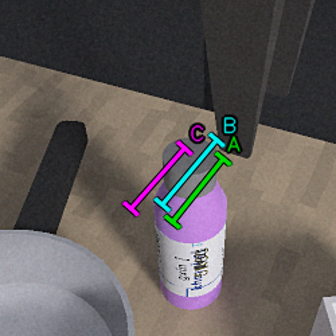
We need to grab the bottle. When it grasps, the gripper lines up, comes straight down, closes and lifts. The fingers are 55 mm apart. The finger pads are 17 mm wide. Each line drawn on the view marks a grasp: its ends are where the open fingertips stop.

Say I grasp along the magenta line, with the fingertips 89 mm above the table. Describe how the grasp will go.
It slips out as the fingers close.
